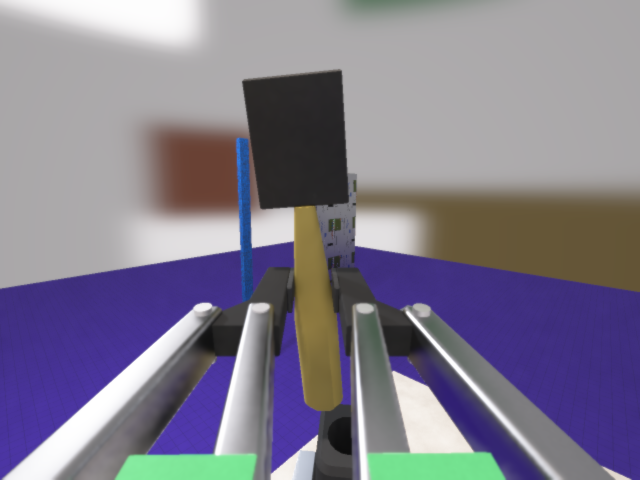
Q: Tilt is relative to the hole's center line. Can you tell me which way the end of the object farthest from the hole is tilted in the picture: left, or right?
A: Left

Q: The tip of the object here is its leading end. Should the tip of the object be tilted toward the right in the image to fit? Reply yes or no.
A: no

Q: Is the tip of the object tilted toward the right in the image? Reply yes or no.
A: yes

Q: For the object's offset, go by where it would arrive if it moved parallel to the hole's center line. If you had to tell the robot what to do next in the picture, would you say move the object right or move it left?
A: I'd say move it right.

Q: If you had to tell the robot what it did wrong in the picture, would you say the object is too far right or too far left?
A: I'd say it's too far left.

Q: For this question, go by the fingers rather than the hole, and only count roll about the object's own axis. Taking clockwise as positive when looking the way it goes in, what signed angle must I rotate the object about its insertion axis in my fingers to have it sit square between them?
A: -4°

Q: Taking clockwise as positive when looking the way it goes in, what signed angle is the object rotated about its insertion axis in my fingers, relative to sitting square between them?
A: 4°

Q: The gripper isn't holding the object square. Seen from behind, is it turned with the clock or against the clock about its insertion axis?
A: It's turned with the clock.
